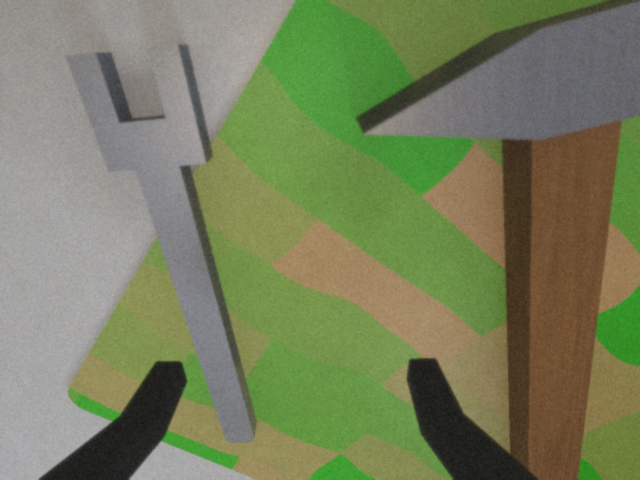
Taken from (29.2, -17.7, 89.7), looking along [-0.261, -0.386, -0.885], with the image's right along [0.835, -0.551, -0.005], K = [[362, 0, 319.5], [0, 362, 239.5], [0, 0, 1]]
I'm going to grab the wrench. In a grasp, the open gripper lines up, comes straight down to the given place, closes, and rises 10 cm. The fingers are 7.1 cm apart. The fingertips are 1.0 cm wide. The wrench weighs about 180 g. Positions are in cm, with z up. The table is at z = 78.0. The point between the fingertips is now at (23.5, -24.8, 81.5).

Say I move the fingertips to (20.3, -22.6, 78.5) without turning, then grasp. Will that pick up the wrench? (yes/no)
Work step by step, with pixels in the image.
Open fingertips: (111, 309) and (291, 306)
Their height above the table: 0.5 cm
Way in: clear.
The fingers overlap it by 0.3 cm from their tips.
Width at the pads: 1.3 cm
Once gripped, the pads press on it head-on.
Weight: about 180 g
Center of mass: (196, 279), 1.3 cm horizontally from the middle of where it's gripped
The pads can hold that.
Answer: yes
